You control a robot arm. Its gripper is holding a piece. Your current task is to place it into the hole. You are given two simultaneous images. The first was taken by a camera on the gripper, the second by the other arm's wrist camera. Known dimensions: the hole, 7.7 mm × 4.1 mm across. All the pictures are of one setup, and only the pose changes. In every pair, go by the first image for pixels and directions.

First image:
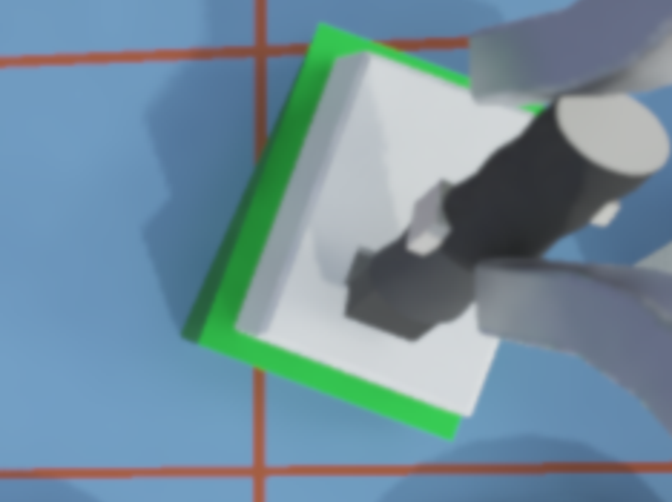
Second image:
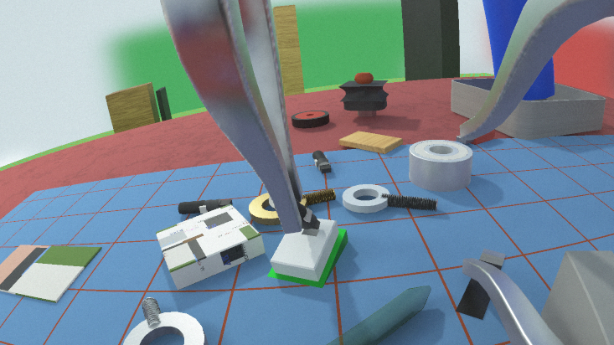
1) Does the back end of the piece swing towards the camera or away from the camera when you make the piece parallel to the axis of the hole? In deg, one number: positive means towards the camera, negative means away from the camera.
6.1
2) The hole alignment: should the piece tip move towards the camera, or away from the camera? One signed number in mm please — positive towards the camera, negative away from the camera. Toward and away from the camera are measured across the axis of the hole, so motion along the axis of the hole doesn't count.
-0.6
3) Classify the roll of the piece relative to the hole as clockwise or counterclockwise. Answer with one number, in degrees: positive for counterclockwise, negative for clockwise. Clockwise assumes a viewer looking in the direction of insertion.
0.0
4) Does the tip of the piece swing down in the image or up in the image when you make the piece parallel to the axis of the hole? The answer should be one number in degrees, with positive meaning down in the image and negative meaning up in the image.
-28.5
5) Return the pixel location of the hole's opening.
(388, 278)
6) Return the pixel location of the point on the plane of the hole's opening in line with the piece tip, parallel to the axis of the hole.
(375, 313)

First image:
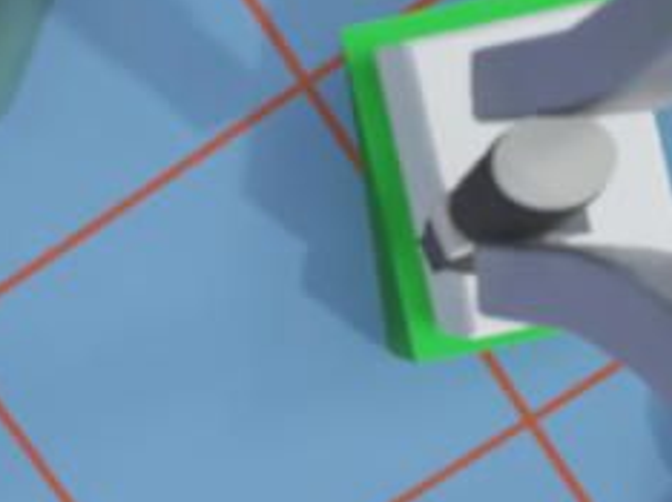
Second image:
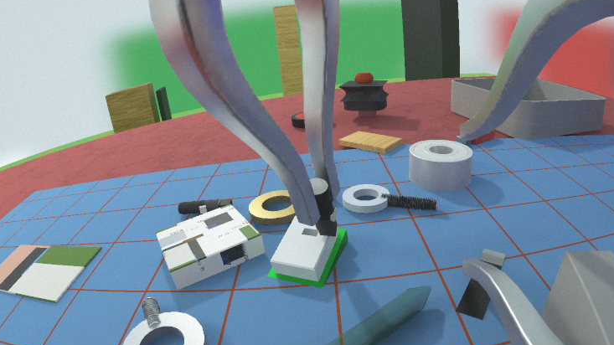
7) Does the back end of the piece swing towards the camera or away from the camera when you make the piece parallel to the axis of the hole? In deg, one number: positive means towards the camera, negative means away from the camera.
-10.9
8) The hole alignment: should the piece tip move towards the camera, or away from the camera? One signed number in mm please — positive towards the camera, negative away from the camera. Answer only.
-8.5
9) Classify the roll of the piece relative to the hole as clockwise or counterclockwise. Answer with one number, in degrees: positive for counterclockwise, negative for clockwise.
6.8
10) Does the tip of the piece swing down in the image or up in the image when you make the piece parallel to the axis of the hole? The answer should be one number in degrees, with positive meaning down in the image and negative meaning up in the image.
-11.7
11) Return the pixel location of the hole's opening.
(548, 221)
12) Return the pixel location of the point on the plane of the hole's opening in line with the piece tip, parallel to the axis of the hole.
(458, 245)

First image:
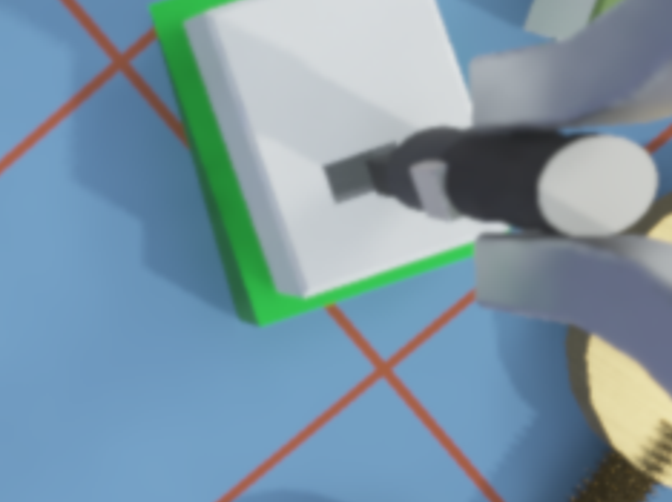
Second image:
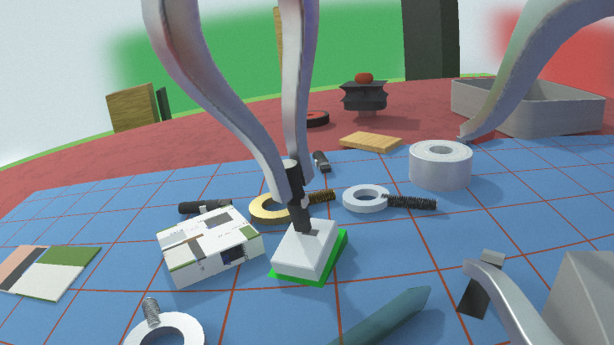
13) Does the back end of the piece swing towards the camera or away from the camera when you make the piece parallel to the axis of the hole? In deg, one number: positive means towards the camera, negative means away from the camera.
1.0
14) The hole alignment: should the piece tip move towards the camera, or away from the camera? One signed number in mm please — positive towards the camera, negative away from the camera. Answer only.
3.8
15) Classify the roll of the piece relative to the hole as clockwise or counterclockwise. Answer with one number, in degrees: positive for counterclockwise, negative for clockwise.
0.9
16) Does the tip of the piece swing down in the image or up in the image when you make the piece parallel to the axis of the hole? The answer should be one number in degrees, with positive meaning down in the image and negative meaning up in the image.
3.5
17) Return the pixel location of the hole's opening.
(365, 172)
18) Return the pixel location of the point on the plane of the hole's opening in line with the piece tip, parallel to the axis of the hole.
(403, 165)

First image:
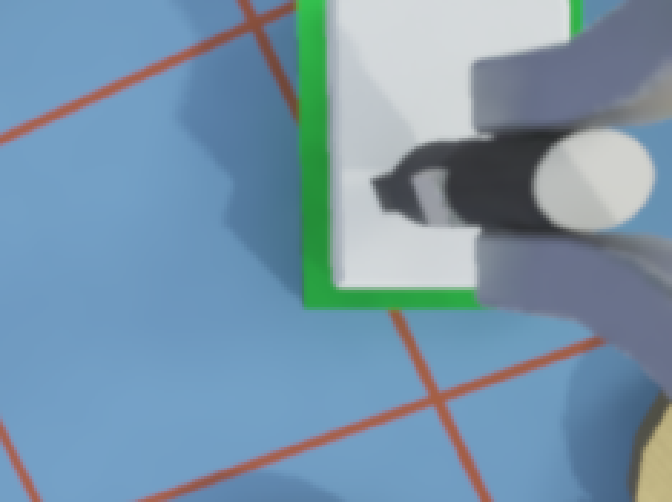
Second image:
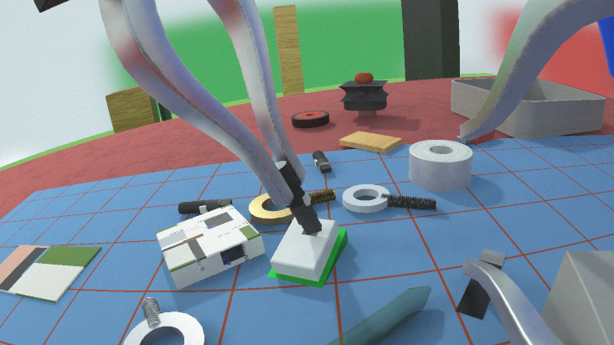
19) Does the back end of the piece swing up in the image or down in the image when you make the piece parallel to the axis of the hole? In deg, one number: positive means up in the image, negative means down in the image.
0.1
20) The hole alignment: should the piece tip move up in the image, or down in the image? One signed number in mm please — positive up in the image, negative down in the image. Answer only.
-0.5
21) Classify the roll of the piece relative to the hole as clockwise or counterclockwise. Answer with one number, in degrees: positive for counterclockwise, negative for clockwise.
19.0
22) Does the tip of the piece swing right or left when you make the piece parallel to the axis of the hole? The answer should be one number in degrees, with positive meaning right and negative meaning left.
15.1
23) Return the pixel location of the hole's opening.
(438, 188)
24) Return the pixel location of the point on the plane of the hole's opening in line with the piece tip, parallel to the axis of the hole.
(407, 183)

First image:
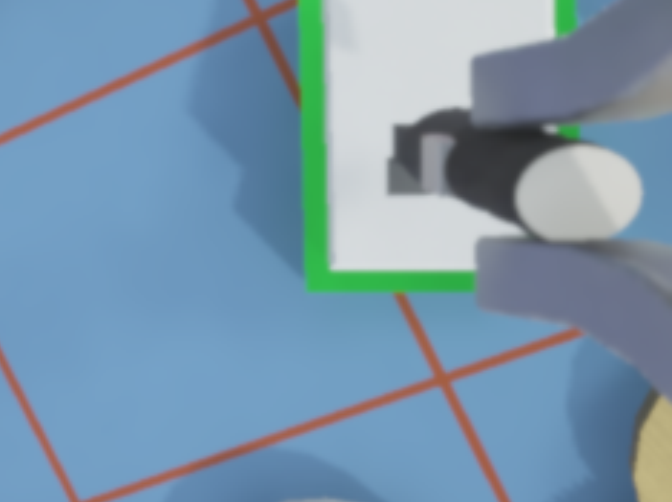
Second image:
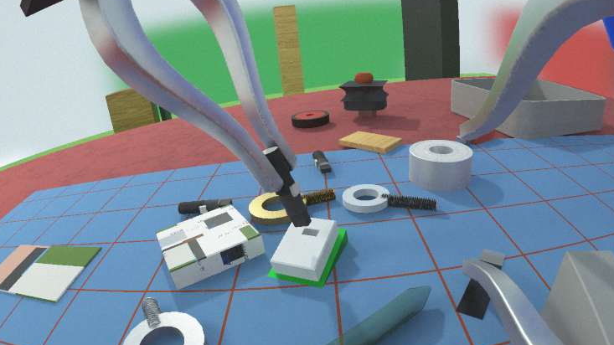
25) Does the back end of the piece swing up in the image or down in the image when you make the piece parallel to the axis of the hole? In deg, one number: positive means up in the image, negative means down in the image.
8.1
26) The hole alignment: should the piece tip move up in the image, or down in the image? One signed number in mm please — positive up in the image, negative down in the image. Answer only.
-3.4
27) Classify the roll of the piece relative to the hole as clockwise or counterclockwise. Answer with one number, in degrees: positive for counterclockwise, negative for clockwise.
0.0
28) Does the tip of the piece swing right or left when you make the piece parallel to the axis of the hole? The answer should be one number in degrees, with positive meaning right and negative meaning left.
15.5
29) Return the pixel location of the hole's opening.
(426, 175)
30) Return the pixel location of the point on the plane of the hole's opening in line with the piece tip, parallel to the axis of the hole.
(427, 142)
